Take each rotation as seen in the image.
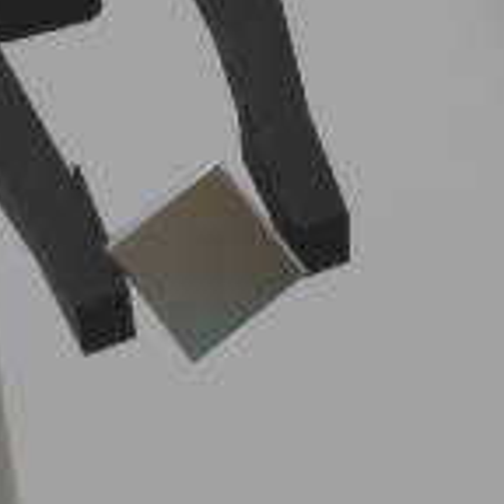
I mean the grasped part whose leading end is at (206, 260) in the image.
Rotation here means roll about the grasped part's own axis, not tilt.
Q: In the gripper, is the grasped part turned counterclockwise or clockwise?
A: counterclockwise
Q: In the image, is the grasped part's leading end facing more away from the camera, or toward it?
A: toward
